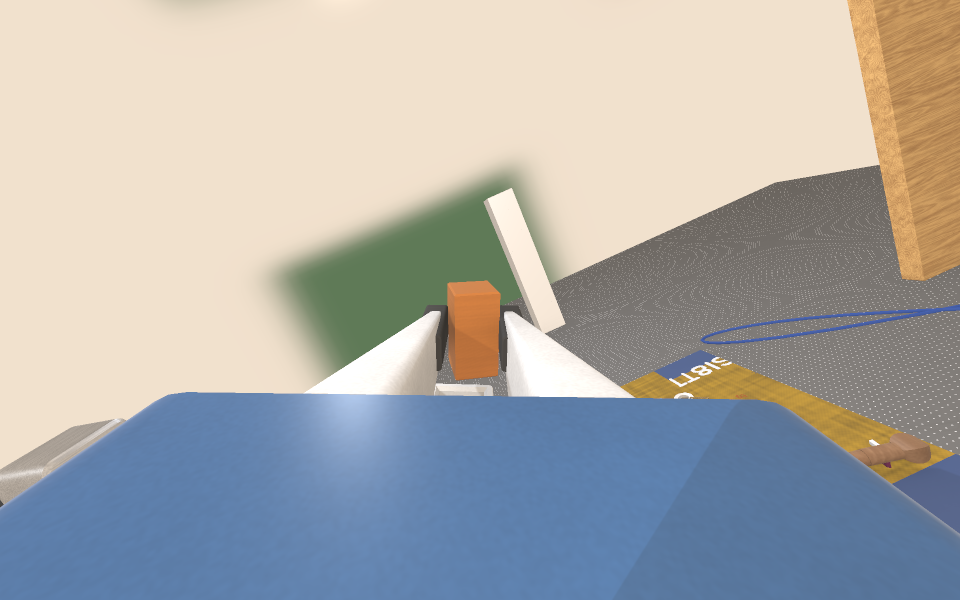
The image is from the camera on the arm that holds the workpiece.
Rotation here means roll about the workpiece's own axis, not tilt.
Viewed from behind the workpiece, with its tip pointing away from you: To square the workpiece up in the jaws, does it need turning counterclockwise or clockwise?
Clockwise
